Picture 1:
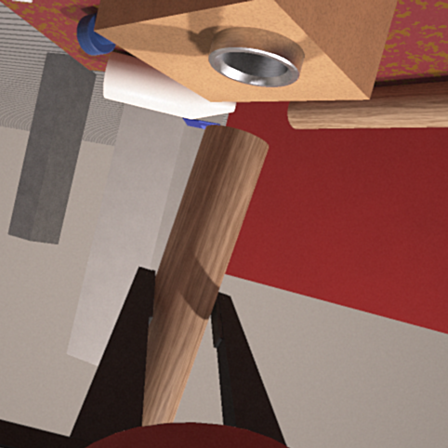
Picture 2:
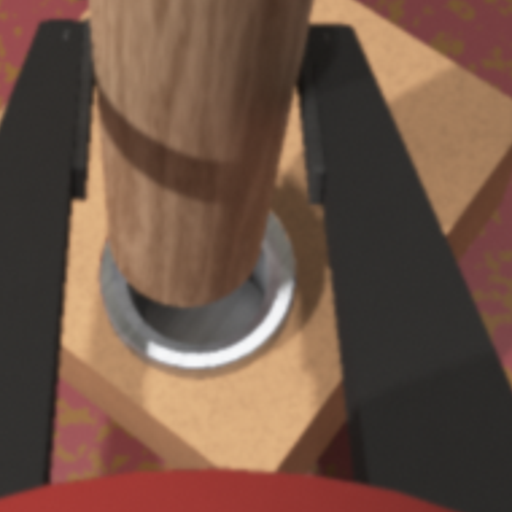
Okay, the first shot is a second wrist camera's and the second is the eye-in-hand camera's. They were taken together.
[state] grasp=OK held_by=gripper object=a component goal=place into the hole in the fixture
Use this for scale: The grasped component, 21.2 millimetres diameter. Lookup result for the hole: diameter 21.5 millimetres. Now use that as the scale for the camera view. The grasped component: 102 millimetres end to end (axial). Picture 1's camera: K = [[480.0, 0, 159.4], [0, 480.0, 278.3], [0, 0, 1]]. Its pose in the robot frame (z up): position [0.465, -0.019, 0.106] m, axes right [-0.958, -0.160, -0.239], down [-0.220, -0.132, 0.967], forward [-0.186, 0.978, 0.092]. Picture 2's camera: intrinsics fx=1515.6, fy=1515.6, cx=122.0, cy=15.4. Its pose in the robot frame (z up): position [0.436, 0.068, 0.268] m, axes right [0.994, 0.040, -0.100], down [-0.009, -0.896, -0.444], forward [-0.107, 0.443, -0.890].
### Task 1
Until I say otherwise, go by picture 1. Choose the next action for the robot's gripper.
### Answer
Tilt the component's tail end 5° right, pivoting on its leading end. Move the component 1.0 mm away from the camera. Then slide it straight in.
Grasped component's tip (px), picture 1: [236, 137]
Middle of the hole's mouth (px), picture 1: [252, 69]
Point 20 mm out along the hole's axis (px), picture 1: [236, 132]
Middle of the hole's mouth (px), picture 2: [196, 270]
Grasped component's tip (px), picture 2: [185, 230]
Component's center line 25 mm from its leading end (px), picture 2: [189, 164]
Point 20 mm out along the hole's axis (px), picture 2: [188, 227]
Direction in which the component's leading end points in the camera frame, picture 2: [0.02, 0.45, 0.89]
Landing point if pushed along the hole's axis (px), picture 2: [194, 277]
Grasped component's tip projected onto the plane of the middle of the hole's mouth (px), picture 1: [254, 68]

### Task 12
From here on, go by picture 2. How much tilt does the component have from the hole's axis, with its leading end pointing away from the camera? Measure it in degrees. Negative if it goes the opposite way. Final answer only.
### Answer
1
